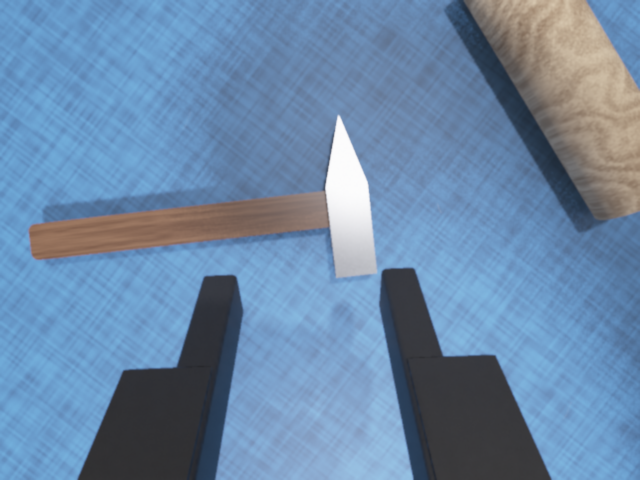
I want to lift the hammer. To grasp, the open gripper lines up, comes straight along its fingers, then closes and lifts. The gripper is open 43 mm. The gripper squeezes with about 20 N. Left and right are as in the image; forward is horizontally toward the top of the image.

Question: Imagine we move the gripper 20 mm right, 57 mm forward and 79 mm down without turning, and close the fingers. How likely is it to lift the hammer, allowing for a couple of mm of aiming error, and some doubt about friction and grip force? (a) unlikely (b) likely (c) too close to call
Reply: c

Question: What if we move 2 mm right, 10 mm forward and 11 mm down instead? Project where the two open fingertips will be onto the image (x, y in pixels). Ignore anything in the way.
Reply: (253, 259) and (382, 253)

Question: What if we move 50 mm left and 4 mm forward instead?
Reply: (78, 280) and (218, 275)
